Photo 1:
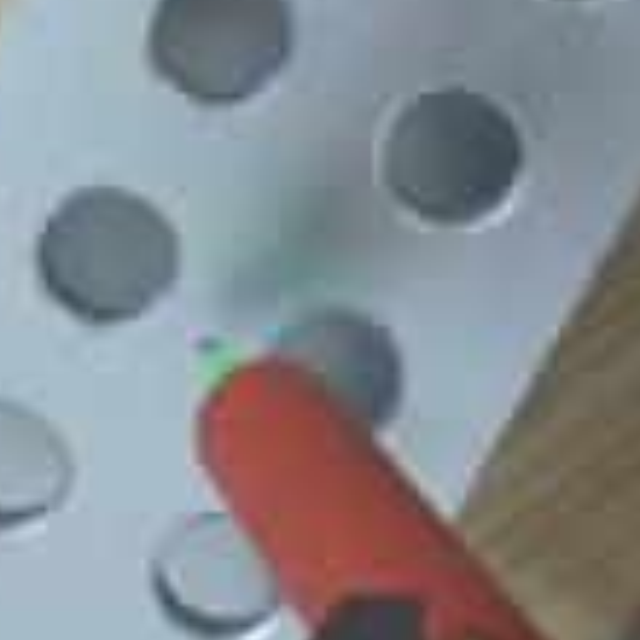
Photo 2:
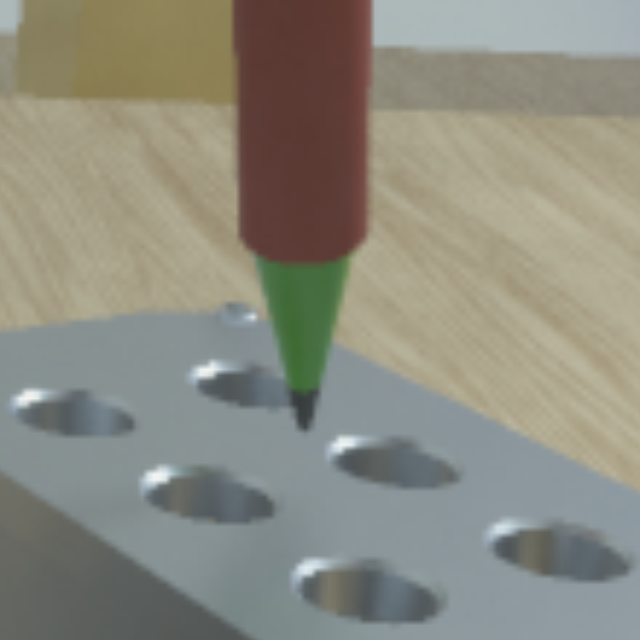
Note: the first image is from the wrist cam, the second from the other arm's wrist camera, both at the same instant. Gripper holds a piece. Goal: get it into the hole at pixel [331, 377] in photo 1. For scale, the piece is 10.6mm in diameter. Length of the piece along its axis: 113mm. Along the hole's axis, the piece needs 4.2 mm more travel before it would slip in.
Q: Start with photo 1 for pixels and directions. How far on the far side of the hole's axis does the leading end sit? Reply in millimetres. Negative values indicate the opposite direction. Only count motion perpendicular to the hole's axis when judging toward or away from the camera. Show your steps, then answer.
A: Photo 1: leading end at [205, 345], hole at [331, 377]
Photo 2: leading end at [304, 428], hole at [211, 494]
Let g be the gap along the axis, d the offset away from photo 1's camera, and s the offset to the right in photo 1
s ≈ -10.3 mm
In photo 1 it looks -0.7 mm out along the axis: 0.32 g + 0.94 d + 0.08 s = -0.7
In photo 2 it looks 6.7 mm out along the axis: 0.93 g + 0.23 d - 0.3 s = 6.7
Solving: g = 4.2 mm, d = -1.3 mm
Answer: -1.3
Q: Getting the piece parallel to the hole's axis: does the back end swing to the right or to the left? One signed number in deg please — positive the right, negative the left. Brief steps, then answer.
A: Leading end at [205, 345]
30 mm back along its center line: [301, 475]
If it were straight, that would be at [156, 483]
The difference has a component of 137.6 px to the right
At about 15.13 px/mm, that's 137.6 / 15.13 = 9.1 mm
Its back end leans asin(9.1 / 30) = 18° that way, so its leading end points to the left
Answer: -18
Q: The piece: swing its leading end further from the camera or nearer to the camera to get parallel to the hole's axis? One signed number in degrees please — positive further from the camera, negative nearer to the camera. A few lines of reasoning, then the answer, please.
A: Leading end at [205, 345]
30 mm back along its center line: [301, 475]
If it were straight, that would be at [156, 483]
The difference has a component of 36.5 px nearer to the camera
At about 13.98 px/mm, that's 36.5 / 13.98 = 2.6 mm
Its back end leans asin(2.6 / 30) = 5° that way, so its leading end points further from the camera
Answer: -5
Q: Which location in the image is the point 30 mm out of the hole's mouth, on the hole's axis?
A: [307, 517]
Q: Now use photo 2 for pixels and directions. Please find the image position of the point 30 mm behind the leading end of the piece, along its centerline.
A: [302, 130]
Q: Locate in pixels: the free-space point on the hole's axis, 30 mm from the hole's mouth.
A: [251, 153]
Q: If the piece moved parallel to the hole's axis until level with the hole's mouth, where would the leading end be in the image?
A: [298, 472]
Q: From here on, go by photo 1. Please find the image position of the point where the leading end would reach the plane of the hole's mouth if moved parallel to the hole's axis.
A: [211, 329]
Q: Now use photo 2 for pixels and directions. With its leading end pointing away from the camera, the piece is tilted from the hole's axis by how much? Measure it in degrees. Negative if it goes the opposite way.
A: +17
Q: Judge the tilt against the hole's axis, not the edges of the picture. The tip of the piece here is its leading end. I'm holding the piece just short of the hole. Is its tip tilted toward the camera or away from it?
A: Away from the camera.
